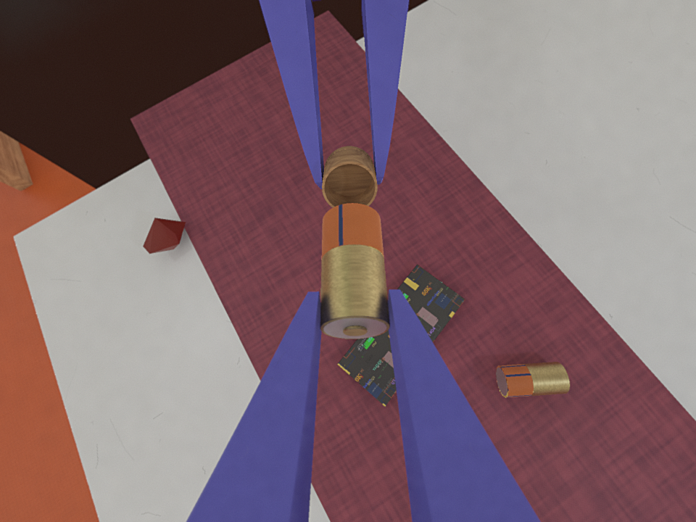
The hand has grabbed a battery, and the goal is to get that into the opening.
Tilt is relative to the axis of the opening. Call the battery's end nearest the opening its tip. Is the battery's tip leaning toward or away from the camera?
It's leaning toward the camera.
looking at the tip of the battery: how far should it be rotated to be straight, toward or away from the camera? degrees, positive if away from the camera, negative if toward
+22.0°
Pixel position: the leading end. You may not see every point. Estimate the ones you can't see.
x=351, y=221
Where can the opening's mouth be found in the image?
x=349, y=188
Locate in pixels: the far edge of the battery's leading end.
x=351, y=237
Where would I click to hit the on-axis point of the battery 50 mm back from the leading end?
x=355, y=329
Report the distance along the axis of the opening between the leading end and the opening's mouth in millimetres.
32.9 mm
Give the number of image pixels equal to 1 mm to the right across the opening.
1.9
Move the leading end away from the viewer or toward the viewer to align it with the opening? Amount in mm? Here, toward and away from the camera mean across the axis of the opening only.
Toward, 0.5 mm
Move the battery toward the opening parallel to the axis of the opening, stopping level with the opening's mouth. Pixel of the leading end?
x=350, y=189
